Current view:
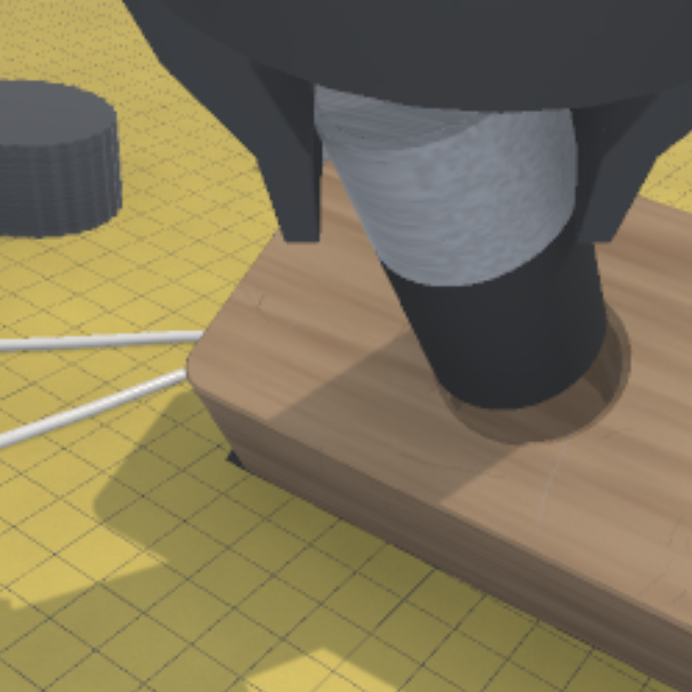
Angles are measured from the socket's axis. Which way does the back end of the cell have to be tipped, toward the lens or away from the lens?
Toward the lens

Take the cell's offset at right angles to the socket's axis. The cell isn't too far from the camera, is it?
Yes, it is.

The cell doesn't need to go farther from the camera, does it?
No, it doesn't.

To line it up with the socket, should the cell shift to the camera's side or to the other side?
the camera's side

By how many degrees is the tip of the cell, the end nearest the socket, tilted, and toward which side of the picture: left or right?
9.7° to the right

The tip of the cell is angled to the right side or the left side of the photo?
It is angled to the right side.

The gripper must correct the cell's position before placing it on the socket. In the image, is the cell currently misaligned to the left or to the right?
To the left

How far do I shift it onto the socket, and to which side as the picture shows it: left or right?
2.8 mm to the right
